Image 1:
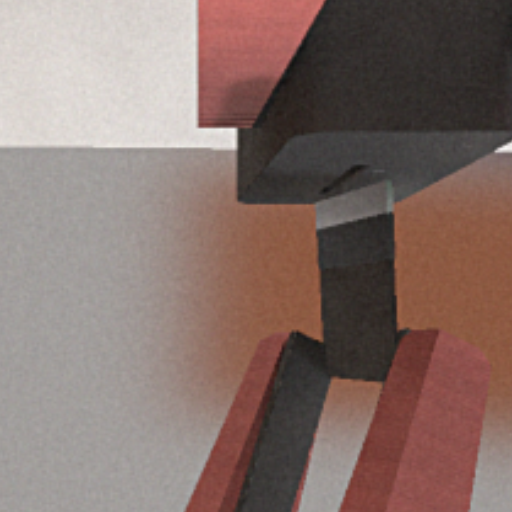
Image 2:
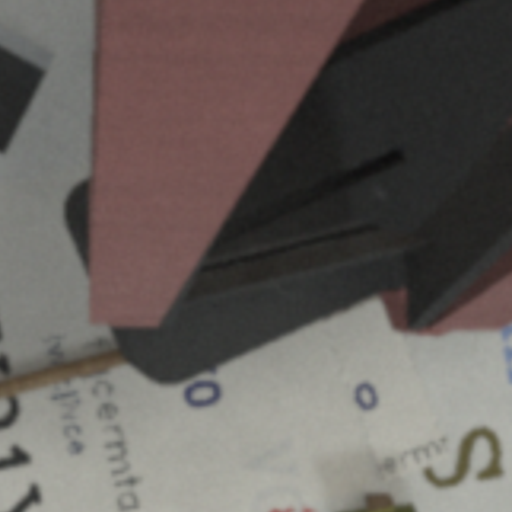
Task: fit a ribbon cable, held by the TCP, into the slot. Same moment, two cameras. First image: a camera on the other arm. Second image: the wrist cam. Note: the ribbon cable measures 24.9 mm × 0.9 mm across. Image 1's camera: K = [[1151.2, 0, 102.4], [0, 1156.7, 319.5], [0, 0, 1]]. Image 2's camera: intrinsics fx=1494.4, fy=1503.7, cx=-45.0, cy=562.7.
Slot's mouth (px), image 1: (340, 181)
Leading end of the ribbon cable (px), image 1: (350, 192)
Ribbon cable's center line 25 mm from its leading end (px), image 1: (358, 374)
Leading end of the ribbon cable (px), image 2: (245, 254)
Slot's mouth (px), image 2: (293, 203)
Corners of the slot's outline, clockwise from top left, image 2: (182, 246), (400, 145), (405, 158), (188, 259)
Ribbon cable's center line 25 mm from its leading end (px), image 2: (295, 275)
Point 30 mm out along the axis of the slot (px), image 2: (370, 199)
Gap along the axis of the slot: 0 mm
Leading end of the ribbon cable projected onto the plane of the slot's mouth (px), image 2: (244, 254)
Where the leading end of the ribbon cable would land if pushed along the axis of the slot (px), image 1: (350, 189)
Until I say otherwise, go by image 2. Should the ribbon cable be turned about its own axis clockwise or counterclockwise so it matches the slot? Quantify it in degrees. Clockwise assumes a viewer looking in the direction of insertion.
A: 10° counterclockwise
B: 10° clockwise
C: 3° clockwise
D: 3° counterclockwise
A
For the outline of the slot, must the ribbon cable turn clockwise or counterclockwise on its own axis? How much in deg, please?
Counterclockwise, 10°
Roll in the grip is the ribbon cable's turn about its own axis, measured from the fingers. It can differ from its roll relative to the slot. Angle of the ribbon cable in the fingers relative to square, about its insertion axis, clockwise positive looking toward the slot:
-15°
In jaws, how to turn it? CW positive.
+15°
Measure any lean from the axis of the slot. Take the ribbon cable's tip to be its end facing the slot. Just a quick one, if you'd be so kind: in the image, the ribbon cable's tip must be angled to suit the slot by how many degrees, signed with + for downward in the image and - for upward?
+3°
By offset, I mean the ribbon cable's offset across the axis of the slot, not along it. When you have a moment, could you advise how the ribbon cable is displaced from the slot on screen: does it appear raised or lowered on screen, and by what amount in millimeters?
Lowered, 5 mm
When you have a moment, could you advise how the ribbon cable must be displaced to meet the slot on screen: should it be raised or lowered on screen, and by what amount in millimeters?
Raised, 5 mm
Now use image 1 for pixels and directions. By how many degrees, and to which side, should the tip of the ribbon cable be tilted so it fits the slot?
2° to the right
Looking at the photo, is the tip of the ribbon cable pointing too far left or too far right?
It's pointing too far left.
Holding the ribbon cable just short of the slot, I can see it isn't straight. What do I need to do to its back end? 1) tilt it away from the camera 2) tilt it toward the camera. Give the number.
2
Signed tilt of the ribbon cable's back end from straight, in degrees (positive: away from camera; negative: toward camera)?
+2°
